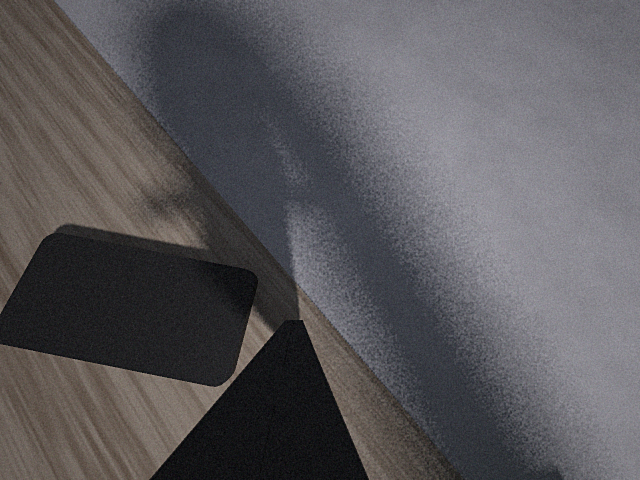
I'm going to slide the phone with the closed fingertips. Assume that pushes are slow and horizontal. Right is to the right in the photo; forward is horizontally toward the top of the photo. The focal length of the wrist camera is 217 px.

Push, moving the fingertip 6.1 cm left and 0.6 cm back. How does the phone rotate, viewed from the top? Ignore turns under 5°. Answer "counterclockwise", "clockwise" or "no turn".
clockwise

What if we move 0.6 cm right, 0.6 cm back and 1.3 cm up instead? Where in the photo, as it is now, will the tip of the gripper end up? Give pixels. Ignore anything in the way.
[303, 349]
